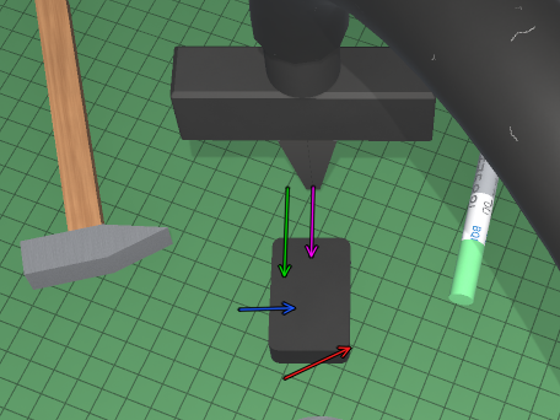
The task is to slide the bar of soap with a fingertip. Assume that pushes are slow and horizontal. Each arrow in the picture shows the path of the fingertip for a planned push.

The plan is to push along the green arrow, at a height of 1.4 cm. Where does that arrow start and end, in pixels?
From [287, 188] to [284, 275]

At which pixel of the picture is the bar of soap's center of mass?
[310, 299]

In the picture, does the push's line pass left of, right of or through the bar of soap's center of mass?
Left of it

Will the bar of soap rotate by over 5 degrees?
Yes
